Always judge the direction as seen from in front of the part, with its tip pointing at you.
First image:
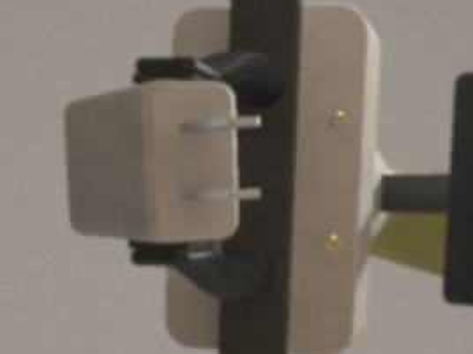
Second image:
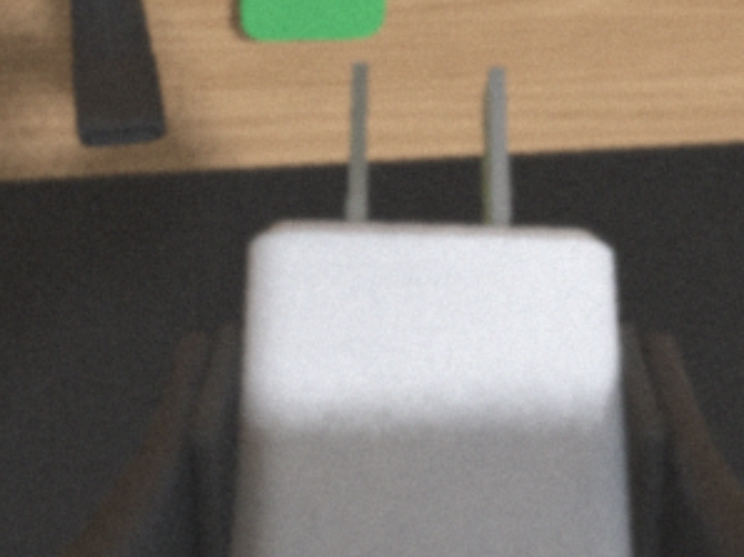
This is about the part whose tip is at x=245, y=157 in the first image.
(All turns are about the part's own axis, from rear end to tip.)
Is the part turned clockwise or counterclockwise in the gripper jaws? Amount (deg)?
counterclockwise, 4°
